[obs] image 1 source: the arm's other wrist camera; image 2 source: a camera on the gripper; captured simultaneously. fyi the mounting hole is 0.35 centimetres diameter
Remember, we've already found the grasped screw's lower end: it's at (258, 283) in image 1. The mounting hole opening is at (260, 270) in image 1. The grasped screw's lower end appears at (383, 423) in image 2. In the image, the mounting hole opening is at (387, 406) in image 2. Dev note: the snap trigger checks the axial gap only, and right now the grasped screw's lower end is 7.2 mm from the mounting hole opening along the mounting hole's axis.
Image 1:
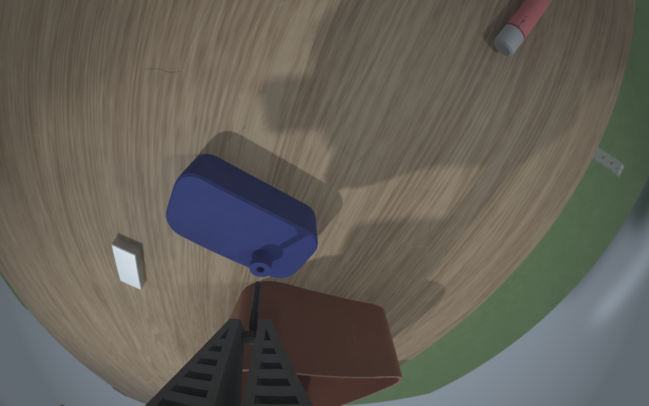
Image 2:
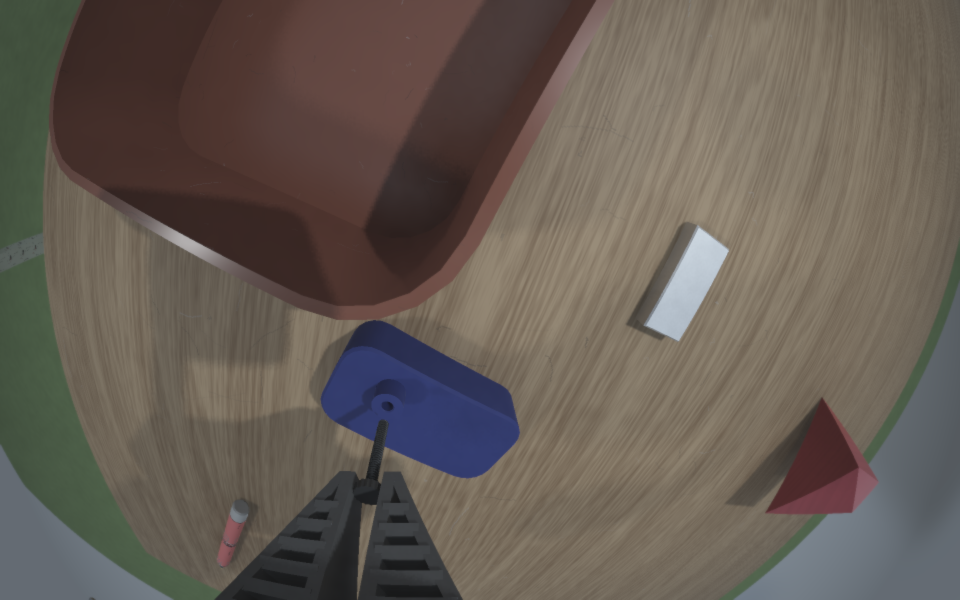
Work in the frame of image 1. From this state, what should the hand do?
It's lined up and straight, so push it straight in.
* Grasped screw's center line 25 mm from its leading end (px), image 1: (251, 338)
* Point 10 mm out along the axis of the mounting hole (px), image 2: (382, 429)
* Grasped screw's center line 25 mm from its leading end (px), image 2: (368, 493)
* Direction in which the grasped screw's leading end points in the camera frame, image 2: [-0.07, -0.36, 0.93]
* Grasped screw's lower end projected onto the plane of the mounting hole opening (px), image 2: (387, 407)
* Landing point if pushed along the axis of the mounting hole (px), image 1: (260, 269)
